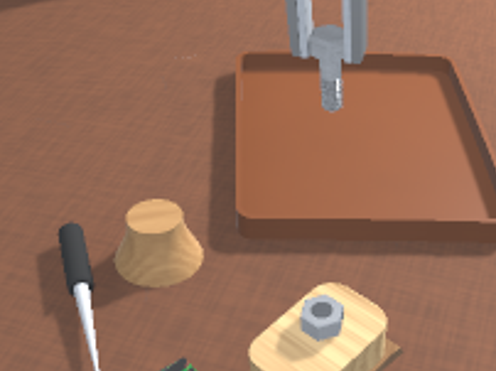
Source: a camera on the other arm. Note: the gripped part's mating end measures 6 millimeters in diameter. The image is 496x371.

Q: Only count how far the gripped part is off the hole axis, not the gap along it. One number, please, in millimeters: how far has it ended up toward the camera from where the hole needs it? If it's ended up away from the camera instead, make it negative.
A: -13.3 mm
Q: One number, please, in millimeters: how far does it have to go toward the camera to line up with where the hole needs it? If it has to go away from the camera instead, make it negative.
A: +13.3 mm
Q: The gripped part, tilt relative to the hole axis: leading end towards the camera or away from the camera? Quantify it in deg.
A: 0°
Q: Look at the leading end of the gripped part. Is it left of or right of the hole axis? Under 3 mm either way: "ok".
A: right
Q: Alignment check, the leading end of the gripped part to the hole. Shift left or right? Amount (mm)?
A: left, 4.6 mm
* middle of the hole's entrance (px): (321, 309)
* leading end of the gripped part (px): (332, 105)
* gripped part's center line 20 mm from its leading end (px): (329, 44)
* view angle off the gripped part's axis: 55°
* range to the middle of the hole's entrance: 27.6 cm
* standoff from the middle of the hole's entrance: 70.6 mm
